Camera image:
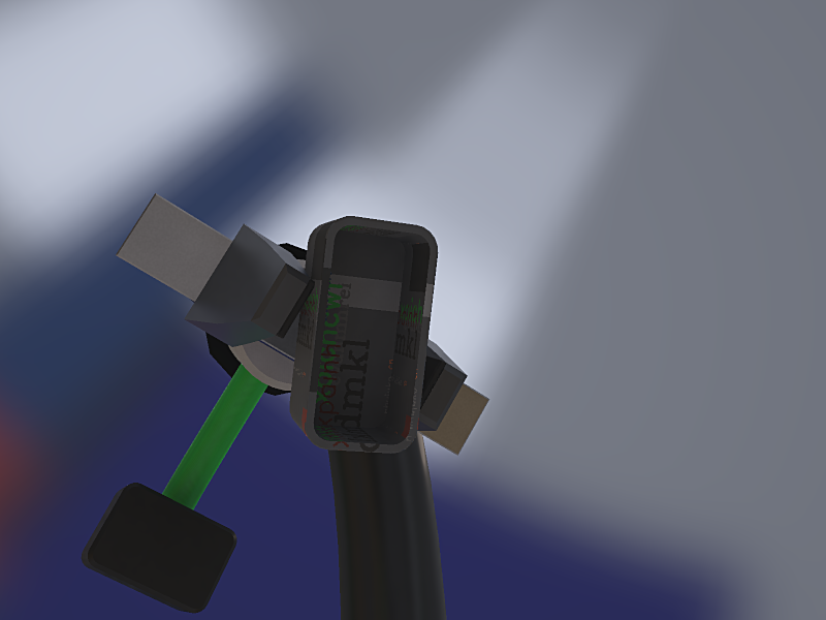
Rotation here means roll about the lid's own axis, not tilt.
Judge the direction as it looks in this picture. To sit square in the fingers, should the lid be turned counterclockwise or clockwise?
clockwise
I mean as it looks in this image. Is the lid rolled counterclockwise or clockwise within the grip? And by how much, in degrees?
counterclockwise, 25°
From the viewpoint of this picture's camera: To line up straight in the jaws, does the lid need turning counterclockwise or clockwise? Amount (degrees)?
clockwise, 25°
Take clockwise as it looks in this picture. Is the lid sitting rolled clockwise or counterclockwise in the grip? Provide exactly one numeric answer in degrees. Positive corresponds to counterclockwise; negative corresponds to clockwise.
25
